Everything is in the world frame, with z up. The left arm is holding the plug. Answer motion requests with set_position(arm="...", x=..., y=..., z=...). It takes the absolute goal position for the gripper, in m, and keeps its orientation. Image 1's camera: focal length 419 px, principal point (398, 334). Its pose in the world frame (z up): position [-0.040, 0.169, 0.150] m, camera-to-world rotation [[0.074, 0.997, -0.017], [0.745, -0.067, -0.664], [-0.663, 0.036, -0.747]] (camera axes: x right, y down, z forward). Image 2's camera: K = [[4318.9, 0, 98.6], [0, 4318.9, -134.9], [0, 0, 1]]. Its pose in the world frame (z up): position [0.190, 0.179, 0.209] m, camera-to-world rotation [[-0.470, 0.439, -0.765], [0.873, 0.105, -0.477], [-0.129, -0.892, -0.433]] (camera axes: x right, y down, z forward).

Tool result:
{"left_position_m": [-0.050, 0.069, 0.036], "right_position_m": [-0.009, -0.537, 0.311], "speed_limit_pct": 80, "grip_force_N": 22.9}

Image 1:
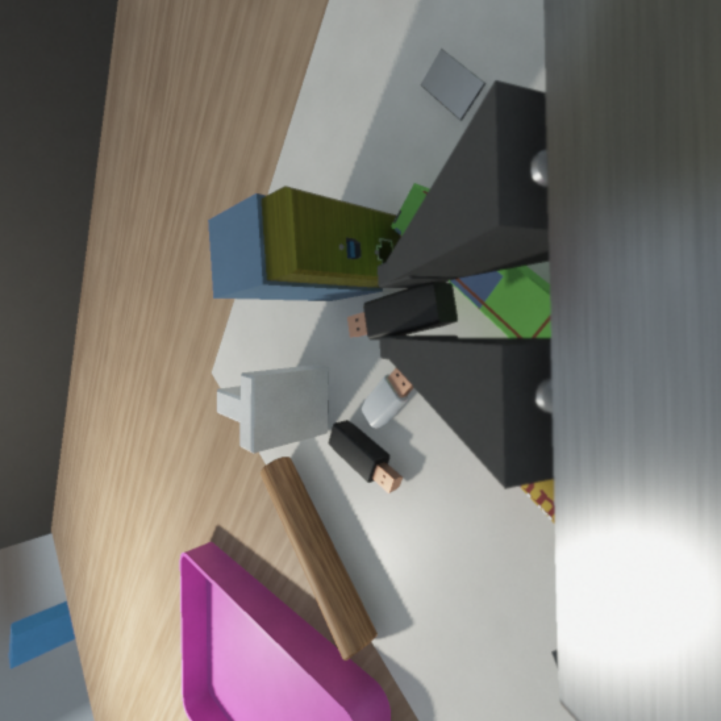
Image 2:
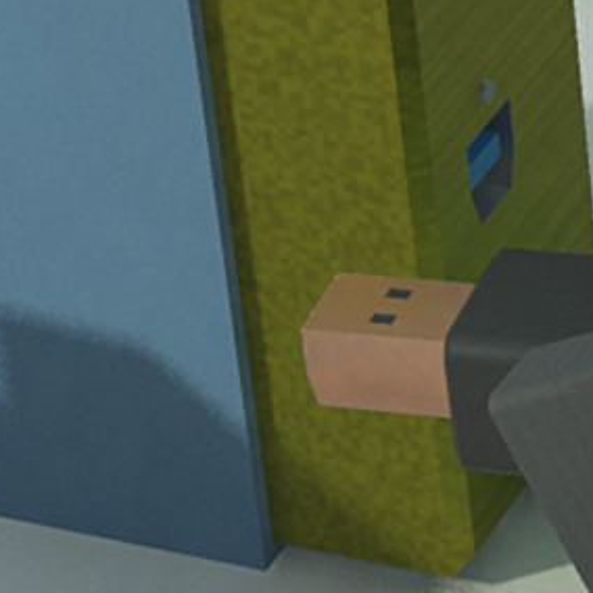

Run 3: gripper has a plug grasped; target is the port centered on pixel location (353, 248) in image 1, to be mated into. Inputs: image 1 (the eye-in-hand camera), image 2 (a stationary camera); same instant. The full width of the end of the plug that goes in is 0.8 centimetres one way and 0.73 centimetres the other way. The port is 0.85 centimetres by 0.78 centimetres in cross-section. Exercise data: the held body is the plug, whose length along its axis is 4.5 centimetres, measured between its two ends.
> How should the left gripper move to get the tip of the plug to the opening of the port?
set_position(arm="left", x=-0.082, y=0.068, z=0.033)
